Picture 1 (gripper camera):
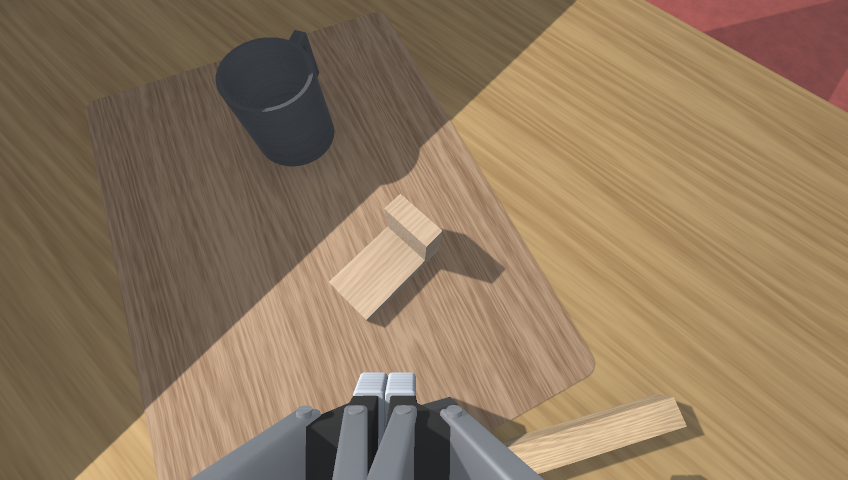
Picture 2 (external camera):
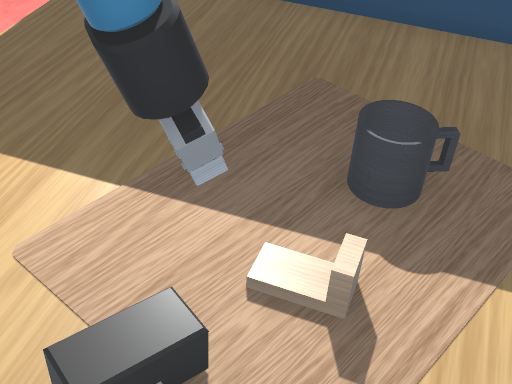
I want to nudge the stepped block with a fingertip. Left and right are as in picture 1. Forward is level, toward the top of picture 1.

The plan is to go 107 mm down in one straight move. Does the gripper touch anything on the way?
No
